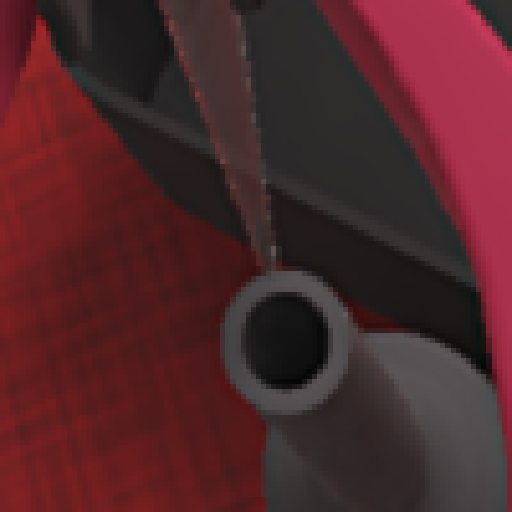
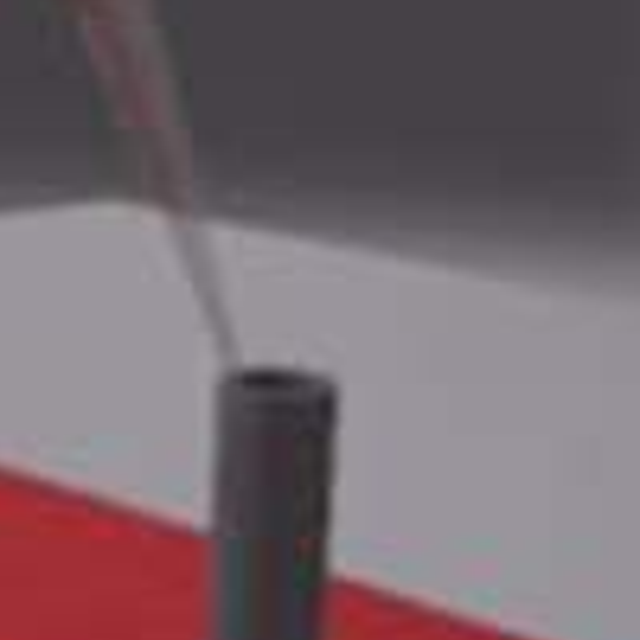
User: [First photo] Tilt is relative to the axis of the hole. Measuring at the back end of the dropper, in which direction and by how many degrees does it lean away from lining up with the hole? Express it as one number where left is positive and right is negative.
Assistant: -4°

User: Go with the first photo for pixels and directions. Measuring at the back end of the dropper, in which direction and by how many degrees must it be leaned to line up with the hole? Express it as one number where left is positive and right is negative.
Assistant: +4°

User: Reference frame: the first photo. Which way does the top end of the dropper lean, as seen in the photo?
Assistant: Right

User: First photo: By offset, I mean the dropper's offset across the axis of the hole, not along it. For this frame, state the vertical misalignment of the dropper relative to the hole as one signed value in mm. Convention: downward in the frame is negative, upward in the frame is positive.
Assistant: +7 mm

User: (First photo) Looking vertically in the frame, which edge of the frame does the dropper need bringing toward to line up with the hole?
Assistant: The bottom edge

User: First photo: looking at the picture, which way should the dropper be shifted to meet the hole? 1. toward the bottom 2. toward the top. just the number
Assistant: 1

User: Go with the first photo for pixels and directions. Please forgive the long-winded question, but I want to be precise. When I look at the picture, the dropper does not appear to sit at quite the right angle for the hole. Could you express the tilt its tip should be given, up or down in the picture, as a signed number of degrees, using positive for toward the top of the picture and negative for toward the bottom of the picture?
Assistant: +20°
